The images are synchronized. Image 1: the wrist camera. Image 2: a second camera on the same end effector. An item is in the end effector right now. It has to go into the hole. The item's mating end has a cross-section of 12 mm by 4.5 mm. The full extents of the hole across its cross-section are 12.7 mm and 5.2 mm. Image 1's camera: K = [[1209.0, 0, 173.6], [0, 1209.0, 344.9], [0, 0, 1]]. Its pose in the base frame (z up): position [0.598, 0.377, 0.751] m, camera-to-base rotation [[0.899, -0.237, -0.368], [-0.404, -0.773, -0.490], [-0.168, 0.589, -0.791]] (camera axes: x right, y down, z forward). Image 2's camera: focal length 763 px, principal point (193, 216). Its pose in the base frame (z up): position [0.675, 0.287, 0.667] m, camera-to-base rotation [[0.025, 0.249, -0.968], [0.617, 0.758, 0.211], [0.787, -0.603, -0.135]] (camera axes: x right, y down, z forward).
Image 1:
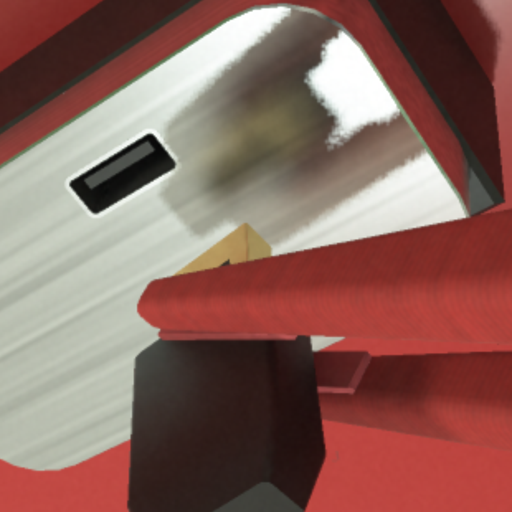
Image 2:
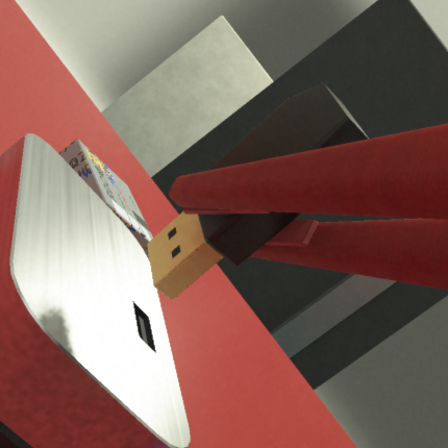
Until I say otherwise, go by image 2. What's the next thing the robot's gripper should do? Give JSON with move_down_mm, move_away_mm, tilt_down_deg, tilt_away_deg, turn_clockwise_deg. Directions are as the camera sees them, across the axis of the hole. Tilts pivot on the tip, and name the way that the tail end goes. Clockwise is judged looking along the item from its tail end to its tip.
{"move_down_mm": 5.9, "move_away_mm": 11.9, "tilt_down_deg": 3, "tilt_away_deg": 9, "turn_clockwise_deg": 5}
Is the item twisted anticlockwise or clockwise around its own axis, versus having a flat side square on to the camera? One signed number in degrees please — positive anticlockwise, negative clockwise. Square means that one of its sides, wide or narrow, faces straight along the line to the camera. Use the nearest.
31
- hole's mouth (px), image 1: (122, 174)
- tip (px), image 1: (216, 264)
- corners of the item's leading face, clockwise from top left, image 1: (162, 281), (245, 220), (272, 246), (189, 306)
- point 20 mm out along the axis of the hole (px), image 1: (82, 267)
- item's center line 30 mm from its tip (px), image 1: (223, 455)
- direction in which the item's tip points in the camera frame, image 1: [0.01, -0.62, 0.78]
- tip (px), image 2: (158, 271)
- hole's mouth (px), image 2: (143, 326)
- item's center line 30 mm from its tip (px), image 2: (297, 150)
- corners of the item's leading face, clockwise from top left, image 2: (145, 243), (164, 258), (172, 301), (152, 286)
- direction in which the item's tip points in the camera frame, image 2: [-0.72, 0.63, 0.28]
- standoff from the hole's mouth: 11 mm
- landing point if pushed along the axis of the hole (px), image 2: (107, 310)
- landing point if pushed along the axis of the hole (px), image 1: (229, 214)
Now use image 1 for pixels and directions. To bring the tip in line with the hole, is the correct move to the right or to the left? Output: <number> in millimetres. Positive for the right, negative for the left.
-13
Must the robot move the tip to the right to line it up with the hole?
no
